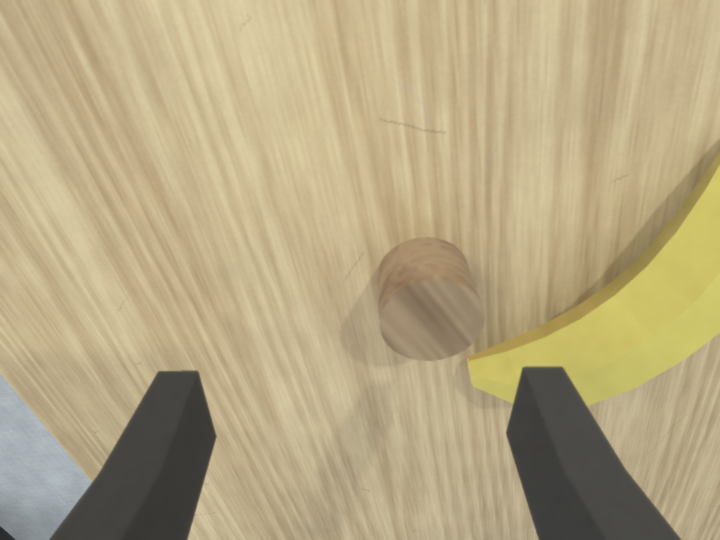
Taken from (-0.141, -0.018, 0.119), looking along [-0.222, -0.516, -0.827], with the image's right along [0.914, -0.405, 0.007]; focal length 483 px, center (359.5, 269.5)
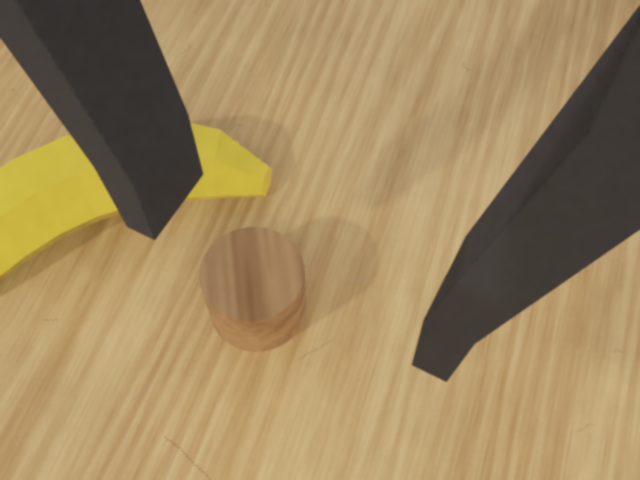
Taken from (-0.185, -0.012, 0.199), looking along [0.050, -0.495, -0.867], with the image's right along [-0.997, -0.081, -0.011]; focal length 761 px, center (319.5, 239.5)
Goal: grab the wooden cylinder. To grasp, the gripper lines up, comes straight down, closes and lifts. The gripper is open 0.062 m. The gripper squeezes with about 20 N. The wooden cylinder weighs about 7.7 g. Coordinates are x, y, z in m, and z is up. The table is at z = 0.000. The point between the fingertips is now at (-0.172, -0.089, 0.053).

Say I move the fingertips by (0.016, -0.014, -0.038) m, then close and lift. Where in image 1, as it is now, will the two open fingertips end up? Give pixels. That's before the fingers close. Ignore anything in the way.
(318, 311) and (544, 309)

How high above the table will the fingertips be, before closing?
0.016 m

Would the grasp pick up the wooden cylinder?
Yes

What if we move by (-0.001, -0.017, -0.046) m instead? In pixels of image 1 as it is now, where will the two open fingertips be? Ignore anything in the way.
(275, 318) and (482, 316)

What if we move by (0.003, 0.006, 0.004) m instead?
(200, 399) and (527, 395)

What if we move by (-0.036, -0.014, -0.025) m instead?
(150, 401) and (373, 398)
